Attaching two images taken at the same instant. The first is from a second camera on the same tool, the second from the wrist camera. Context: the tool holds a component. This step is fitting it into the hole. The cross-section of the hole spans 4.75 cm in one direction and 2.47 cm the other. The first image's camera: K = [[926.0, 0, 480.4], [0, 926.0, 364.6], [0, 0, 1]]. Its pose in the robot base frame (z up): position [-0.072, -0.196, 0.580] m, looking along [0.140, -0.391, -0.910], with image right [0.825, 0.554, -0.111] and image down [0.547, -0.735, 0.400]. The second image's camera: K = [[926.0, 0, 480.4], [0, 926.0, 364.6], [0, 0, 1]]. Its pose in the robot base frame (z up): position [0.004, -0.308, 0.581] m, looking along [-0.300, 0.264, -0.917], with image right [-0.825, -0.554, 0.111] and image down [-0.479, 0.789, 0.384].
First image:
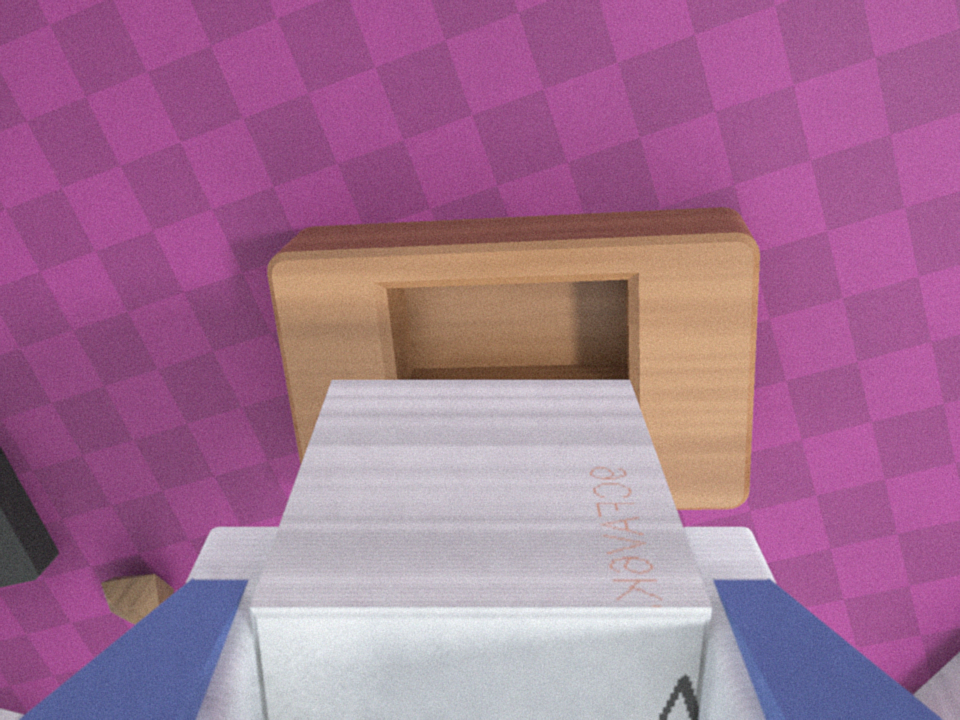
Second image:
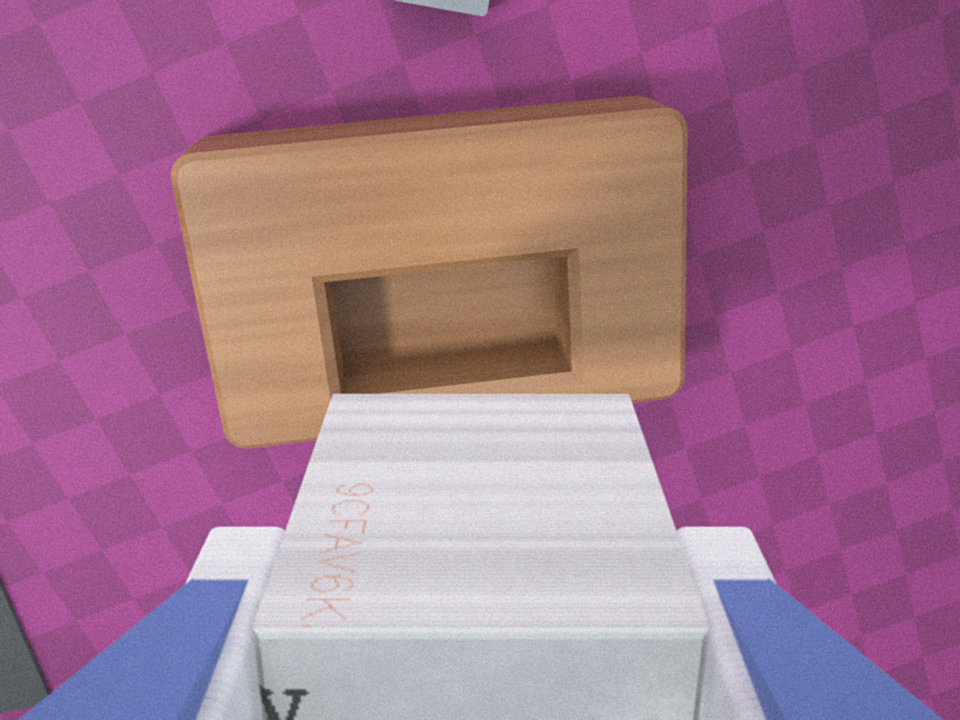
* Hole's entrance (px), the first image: [508, 346]
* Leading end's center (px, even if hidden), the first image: [480, 441]
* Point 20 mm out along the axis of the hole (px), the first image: [498, 389]
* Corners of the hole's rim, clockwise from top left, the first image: [384, 291], [628, 282], [630, 399], [398, 404]
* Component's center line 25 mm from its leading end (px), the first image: [480, 532]
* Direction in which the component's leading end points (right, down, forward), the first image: [0.00, -0.39, 0.92]
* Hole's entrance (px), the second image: [453, 331]
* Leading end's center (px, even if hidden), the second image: [480, 454]
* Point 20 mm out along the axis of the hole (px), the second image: [462, 371]
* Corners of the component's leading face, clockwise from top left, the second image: [339, 396], [622, 396], [615, 509], [346, 509]
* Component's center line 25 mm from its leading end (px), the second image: [480, 548]
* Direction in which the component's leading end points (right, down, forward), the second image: [0.00, -0.39, 0.92]
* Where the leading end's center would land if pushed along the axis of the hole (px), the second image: [455, 346]
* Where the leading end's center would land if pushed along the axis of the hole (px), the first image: [506, 331]
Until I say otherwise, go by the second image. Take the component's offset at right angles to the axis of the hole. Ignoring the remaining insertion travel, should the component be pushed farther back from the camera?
No.
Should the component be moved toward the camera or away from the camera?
toward the camera
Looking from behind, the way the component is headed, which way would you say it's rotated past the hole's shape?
Clockwise.
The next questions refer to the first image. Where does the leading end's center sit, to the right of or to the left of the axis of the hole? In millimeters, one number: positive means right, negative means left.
-1.0
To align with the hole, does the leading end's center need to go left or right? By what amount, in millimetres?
1.0 mm right
